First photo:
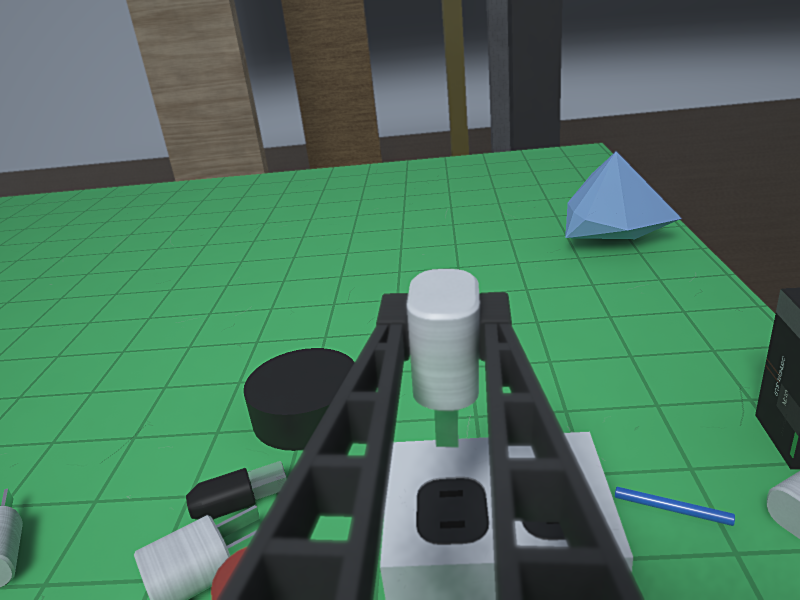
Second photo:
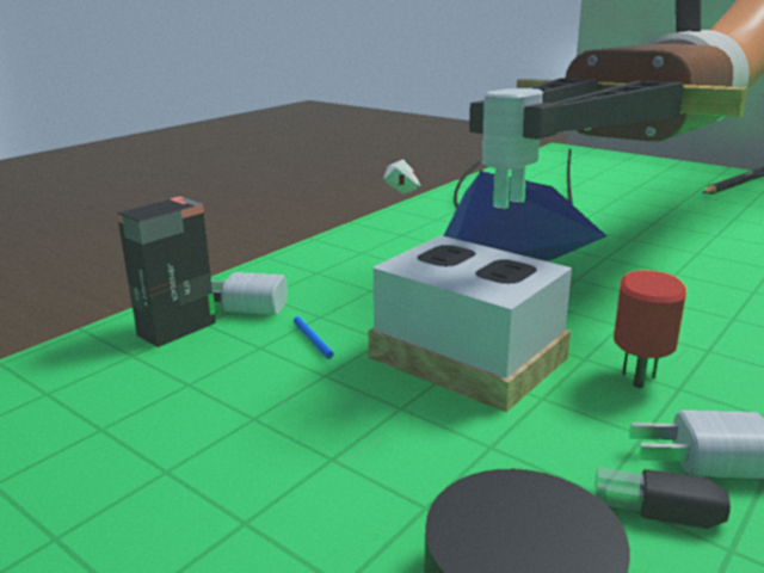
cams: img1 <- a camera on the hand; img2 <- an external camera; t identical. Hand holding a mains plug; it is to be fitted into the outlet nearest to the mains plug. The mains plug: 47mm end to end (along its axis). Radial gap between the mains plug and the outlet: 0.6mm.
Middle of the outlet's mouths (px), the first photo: (451, 508)
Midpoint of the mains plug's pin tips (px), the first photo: (447, 431)
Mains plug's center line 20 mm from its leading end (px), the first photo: (446, 375)
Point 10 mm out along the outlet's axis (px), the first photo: (449, 484)
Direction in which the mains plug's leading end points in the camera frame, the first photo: [0.06, 0.87, 0.50]
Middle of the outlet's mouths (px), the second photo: (506, 271)
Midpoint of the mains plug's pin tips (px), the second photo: (508, 204)
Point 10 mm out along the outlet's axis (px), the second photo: (507, 250)
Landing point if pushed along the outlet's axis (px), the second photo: (504, 270)
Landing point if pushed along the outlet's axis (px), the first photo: (454, 508)

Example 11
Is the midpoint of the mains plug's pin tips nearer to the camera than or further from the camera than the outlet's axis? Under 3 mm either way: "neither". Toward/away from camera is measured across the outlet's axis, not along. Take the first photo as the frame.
neither

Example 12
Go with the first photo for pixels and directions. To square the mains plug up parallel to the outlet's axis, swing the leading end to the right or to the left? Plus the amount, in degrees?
2° right

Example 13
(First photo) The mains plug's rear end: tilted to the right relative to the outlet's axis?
Yes

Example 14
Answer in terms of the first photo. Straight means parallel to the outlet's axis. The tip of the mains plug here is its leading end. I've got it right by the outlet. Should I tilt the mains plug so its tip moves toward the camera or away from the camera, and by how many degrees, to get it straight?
Tip toward the camera, 2°

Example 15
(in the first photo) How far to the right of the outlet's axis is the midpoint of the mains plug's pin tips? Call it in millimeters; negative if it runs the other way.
1

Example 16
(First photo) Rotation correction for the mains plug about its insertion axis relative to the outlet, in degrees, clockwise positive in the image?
-3

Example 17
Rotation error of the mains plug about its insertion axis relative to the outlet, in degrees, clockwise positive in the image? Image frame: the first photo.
+3

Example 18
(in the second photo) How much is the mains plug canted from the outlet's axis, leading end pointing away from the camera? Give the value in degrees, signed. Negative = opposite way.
-3
